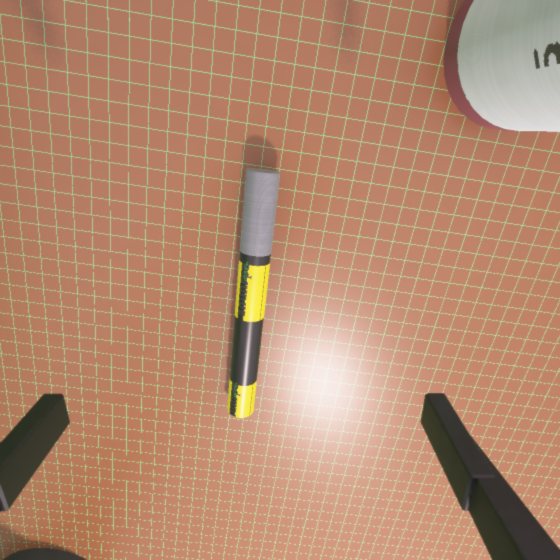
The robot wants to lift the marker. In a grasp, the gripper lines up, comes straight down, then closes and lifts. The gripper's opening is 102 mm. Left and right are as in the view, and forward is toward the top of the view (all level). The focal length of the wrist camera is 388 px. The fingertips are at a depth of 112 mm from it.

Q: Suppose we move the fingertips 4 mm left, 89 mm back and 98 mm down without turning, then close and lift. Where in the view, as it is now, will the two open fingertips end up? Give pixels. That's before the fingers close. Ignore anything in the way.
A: (171, 418) and (340, 418)

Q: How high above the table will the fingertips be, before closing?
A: 10 mm

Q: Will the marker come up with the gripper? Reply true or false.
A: false
